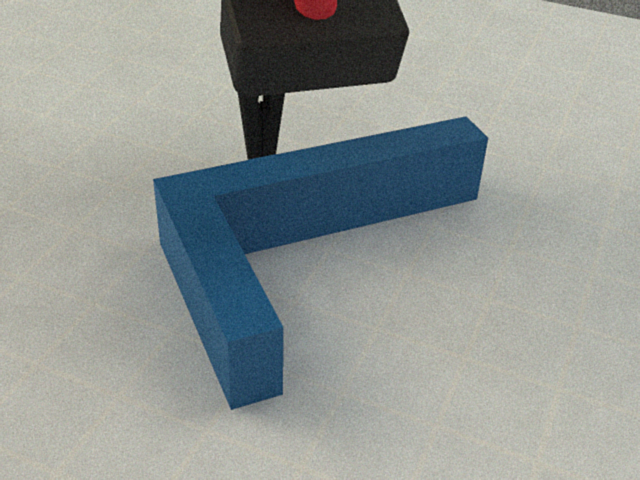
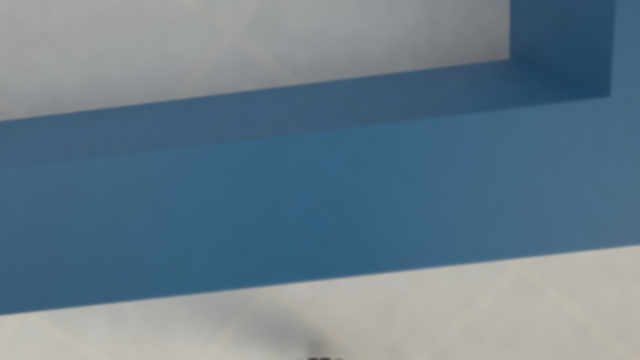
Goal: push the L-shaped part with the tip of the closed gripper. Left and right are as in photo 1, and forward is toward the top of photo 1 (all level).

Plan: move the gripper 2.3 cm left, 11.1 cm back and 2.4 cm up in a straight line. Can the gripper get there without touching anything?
No
